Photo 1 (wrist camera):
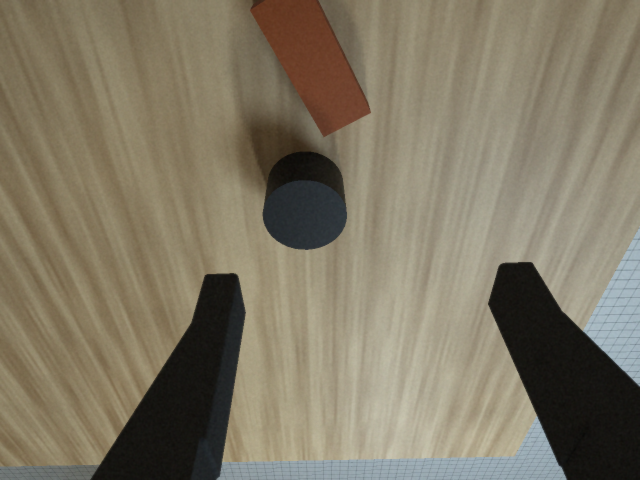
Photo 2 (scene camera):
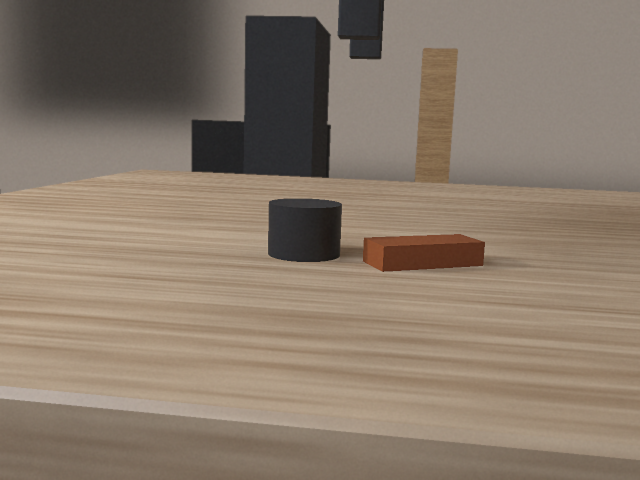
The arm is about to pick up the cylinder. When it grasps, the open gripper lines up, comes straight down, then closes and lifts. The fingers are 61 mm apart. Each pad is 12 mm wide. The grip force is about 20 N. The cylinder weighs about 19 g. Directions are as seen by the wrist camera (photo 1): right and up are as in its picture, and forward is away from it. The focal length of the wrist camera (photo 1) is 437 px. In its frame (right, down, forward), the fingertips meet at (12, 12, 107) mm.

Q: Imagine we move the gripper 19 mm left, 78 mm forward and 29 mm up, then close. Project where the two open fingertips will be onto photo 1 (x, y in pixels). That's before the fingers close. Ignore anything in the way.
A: (231, 202) and (375, 196)

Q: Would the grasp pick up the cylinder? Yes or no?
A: Yes

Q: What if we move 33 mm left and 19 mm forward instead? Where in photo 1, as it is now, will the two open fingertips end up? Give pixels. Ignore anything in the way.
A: (141, 285) and (352, 277)

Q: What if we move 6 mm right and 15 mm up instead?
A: (265, 234) and (515, 224)
